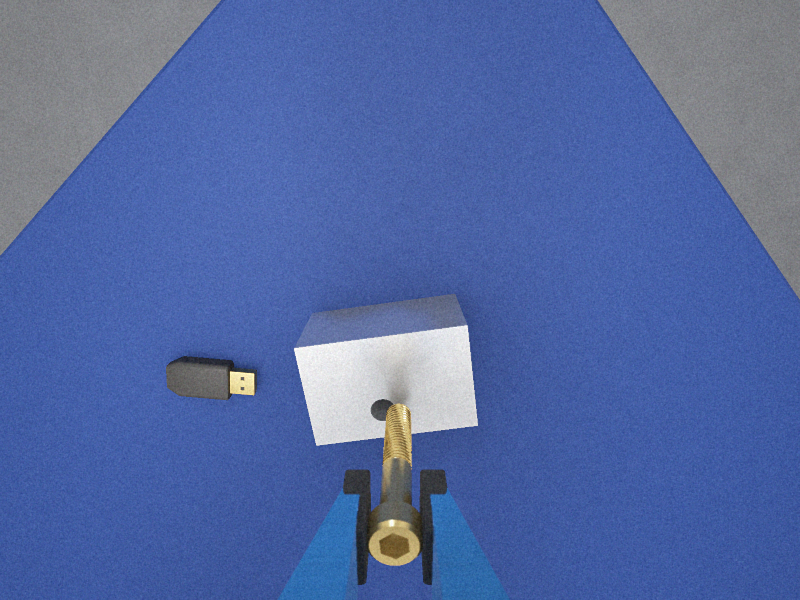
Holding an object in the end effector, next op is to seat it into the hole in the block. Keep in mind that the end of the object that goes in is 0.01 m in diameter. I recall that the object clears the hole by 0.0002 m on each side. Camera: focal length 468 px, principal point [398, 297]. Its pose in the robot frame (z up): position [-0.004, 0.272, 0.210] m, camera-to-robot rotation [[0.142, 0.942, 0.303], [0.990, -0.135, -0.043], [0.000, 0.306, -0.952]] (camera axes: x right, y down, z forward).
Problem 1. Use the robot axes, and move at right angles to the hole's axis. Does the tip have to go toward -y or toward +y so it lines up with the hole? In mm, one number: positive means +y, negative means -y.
-6.7
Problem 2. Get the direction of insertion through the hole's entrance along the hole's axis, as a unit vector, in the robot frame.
[0.00, 0.00, -1.00]
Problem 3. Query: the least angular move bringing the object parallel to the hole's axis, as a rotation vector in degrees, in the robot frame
[-1, 0, 0]
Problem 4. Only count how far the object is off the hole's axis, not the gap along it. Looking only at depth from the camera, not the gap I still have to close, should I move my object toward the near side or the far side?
Toward the far side.
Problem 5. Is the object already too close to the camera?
Yes
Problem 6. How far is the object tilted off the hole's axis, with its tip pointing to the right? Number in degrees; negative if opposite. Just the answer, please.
1.1
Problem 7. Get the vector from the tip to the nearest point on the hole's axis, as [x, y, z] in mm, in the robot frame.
[1.6, -6.7, 0.0]
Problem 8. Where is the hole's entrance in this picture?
[383, 410]
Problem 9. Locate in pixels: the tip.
[398, 413]
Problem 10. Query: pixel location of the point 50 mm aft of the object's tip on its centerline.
[395, 507]
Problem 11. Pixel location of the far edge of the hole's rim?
[382, 421]
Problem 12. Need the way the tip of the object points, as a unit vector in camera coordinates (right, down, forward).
[0.02, -0.32, 0.95]
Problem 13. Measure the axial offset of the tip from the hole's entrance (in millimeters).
6.9 mm
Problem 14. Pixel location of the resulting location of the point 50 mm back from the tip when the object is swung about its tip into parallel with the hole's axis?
[399, 506]
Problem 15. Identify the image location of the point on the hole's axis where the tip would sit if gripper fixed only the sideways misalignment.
[382, 419]
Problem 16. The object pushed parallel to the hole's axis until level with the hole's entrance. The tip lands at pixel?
[398, 404]
